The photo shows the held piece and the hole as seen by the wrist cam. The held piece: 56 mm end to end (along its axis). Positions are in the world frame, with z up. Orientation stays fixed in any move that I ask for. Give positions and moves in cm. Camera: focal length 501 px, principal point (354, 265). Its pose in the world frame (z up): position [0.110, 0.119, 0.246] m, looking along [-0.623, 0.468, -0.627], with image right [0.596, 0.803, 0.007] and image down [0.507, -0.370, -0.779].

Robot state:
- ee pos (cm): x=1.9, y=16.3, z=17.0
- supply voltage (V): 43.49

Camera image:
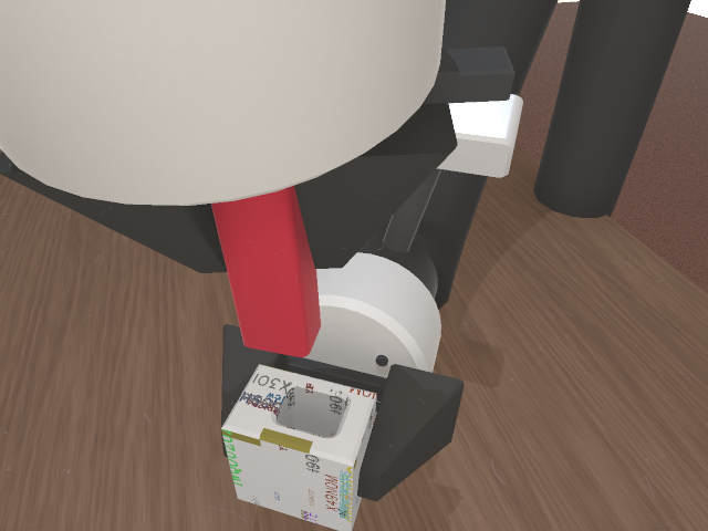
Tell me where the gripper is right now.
x=1.9, y=16.3, z=17.0

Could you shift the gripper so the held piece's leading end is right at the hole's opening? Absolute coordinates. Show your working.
Now at x=1.9, y=16.3, z=17.0
Move by x=0.5, y=0.5, z=-3.2
x: 1.9 + 0.5 = 2.4
y: 16.3 + 0.5 = 16.8
z: 17.0 - 3.2 = 13.8
So: x=2.4, y=16.8, z=13.8
